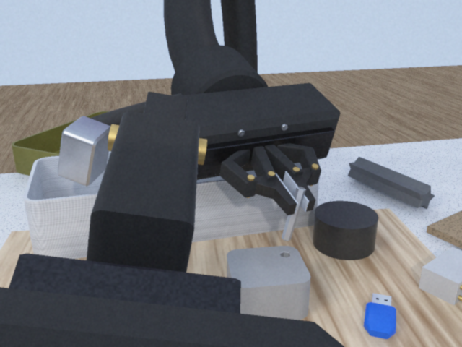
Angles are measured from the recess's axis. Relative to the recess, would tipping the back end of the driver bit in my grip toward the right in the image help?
No

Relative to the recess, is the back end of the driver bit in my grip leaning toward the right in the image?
Yes

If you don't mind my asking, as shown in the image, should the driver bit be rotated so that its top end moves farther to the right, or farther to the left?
Its top end should move 13.1° farther to the left.

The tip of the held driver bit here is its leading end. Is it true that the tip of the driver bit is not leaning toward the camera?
No
